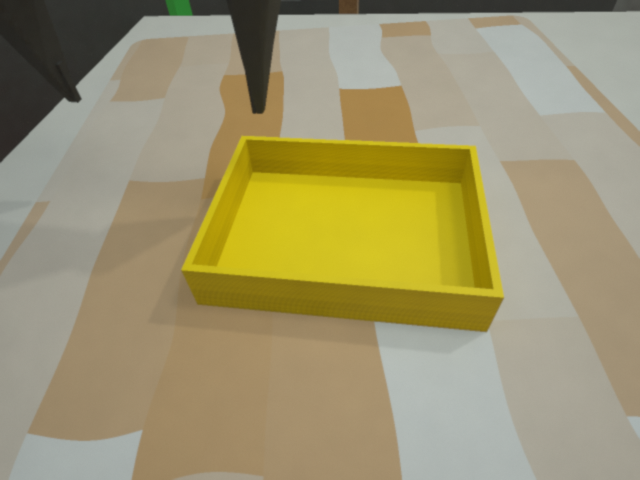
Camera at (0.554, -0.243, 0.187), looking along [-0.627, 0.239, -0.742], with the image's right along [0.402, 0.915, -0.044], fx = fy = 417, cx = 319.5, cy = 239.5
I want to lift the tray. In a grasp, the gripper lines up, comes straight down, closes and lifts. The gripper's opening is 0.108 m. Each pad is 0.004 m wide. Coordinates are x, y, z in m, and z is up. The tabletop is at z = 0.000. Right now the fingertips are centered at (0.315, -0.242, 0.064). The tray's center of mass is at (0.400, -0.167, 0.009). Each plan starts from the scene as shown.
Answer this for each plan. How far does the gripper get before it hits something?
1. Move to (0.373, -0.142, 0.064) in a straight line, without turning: All the way
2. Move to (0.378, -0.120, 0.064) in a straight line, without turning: All the way
